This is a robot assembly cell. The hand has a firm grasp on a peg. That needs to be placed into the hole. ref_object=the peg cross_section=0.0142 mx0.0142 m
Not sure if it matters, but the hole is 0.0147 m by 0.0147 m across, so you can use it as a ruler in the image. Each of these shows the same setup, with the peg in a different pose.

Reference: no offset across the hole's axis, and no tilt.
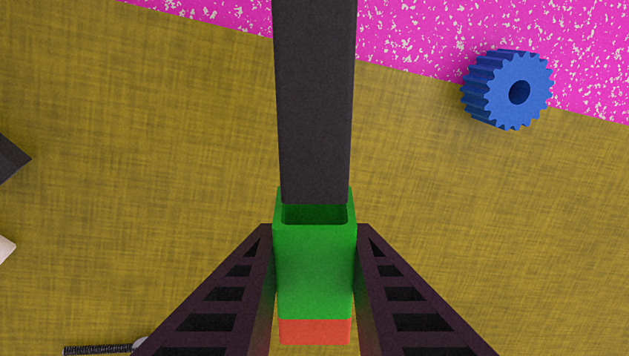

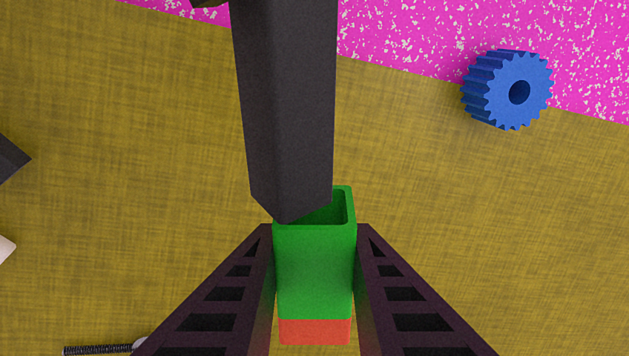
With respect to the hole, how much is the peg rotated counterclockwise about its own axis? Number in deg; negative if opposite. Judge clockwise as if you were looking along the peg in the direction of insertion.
+36

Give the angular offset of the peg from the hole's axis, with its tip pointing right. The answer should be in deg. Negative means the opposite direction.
0
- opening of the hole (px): [314, 205]

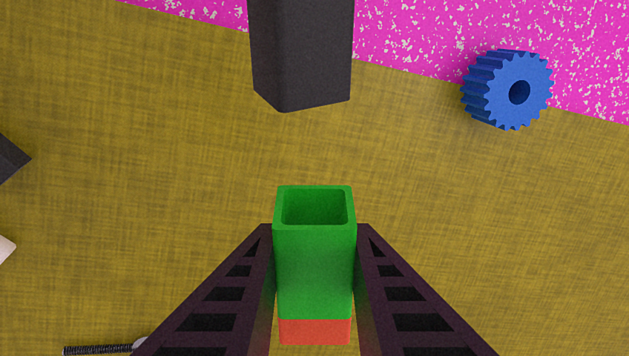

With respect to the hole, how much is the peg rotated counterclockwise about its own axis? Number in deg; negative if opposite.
+27

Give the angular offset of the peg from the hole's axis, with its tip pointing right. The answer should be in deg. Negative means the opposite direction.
0
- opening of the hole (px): [314, 205]

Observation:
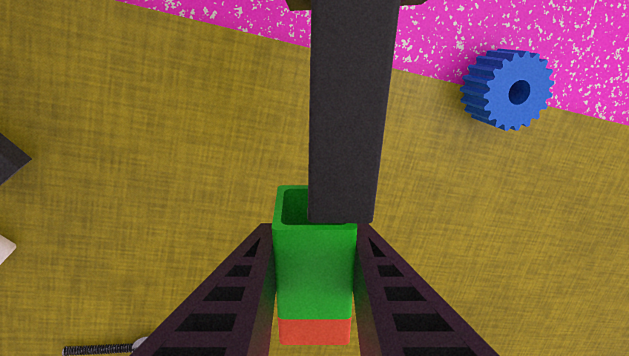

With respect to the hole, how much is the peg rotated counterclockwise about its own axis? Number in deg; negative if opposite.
0

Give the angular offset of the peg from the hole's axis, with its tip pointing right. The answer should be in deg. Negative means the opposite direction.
-1
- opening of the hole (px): [314, 205]

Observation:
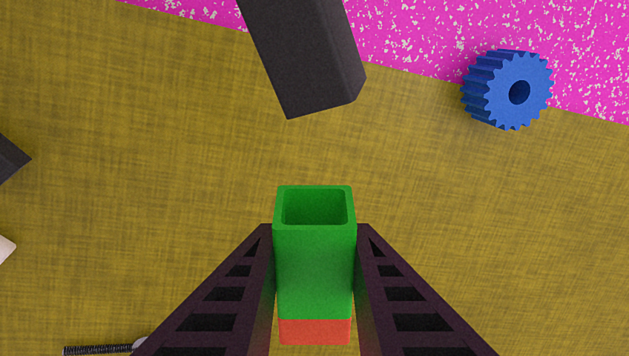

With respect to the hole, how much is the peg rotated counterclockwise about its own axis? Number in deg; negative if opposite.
-16

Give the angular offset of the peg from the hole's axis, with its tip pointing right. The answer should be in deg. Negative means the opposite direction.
+21
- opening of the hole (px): [314, 205]

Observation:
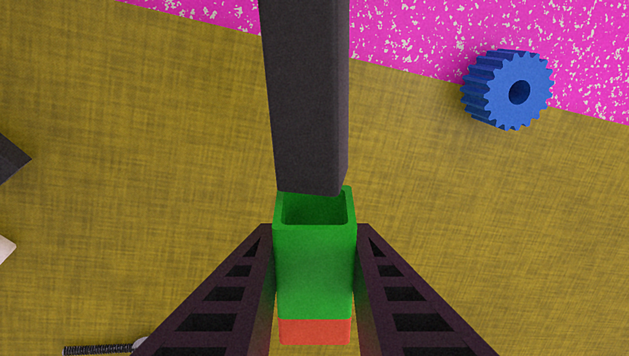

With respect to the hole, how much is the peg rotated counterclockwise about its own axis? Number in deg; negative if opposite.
-14

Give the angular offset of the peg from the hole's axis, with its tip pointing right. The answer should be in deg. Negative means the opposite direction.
+2
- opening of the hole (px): [314, 205]

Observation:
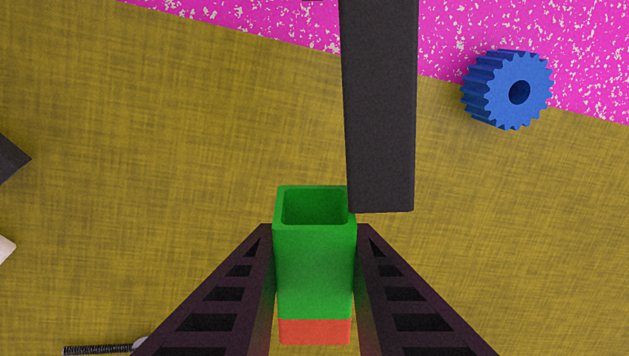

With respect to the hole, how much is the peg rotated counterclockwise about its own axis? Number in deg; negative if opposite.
-4

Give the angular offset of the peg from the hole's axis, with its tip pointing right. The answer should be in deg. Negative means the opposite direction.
+5
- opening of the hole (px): [314, 205]

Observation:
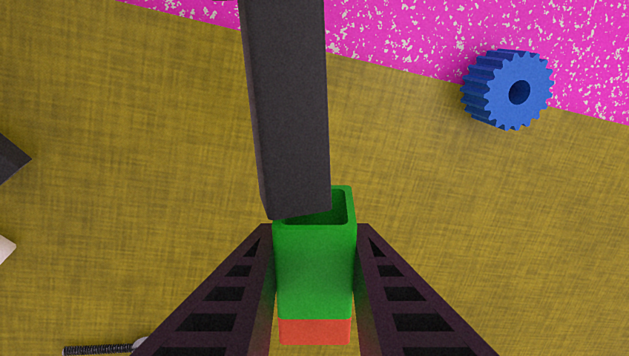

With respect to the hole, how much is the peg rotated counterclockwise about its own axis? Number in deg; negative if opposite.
+15

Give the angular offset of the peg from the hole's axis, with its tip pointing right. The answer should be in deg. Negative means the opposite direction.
+3
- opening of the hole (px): [314, 205]
